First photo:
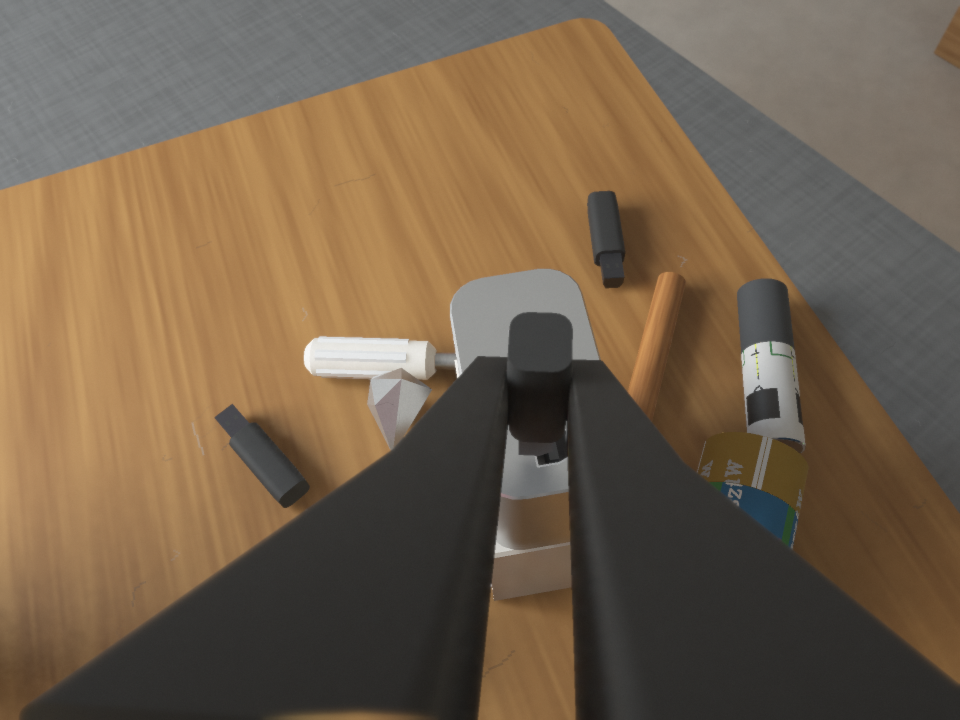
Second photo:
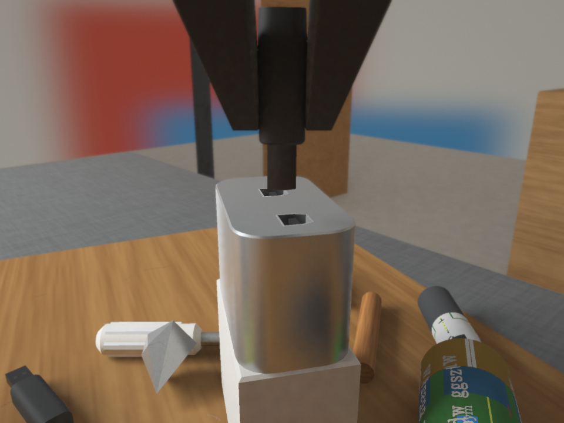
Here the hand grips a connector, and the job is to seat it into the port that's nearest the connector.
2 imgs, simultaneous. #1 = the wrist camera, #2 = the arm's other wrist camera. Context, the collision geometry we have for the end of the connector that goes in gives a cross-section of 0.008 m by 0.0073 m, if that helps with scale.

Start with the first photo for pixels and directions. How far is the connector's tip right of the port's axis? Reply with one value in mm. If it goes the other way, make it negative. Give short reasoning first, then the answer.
Tip at (536, 439), port at (551, 445)
Gap along the axis ≈ 10.2 mm
Pushed straight in, it lands at (535, 457)
Its miss has a component of 15.5 px left
Scale that way ≈ 4.37 px/mm
Offset = 15.5 / 4.37 = 3.5 mm
Answer: -3.5

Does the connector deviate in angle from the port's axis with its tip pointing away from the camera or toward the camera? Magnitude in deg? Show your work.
If it were straight, the connector would be seen about 24° from end-on
It's seen about 23° from end-on
Its top leans 24 - 23 = 1° toward the camera, so its tip points away from the camera
Answer: away, 1°

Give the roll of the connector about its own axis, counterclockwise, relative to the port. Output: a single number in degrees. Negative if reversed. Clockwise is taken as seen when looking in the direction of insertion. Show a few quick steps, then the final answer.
Across its tip, its midline runs from (519, 438) to (553, 439)
Matched to the port, that would run from (519, 441) to (552, 436)
So it's rolled about 13° clockwise
Answer: -13

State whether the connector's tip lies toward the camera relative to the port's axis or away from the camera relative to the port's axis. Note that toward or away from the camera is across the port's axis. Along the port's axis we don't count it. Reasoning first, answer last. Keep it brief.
The first photo: tip at (536, 439), port at (551, 445)
The second photo: tip at (281, 186), port at (295, 219)
Let g be the gap along the axis, d the offset away from the first photo's camera, and s the offset to the right in the first photo
s ≈ -3.6 mm
In the first photo it looks 1.1 mm out along the axis: 0.4 g + 0.92 d + 0.02 s = 1.1
In the second photo it looks 8.6 mm out along the axis: 0.94 g + 0.33 d = 8.6
Solving: g = 10.3 mm, d = -3.2 mm
Answer: toward

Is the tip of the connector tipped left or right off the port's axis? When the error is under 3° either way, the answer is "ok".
ok

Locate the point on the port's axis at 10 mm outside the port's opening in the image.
(553, 427)

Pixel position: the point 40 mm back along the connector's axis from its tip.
(540, 348)

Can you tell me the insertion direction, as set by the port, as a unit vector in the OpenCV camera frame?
[0.05, 0.49, 0.87]

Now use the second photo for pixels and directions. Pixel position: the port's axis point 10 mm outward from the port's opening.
(295, 184)

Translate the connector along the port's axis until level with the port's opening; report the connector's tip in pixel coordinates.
(281, 223)

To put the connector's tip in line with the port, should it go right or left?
right
